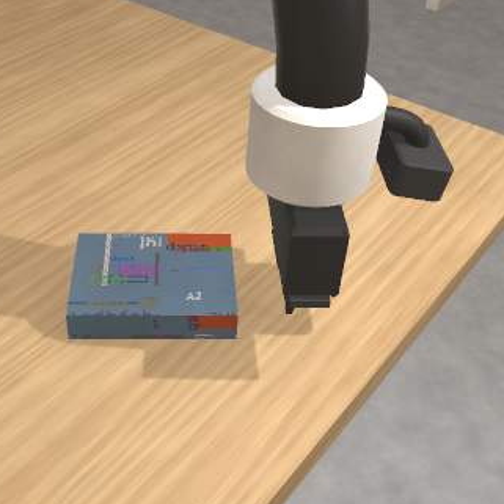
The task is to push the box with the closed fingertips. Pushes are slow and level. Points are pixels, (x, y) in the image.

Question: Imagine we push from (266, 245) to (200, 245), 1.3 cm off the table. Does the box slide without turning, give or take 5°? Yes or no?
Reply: No

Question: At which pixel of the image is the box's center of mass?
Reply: (153, 283)

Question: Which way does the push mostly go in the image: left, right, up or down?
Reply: left
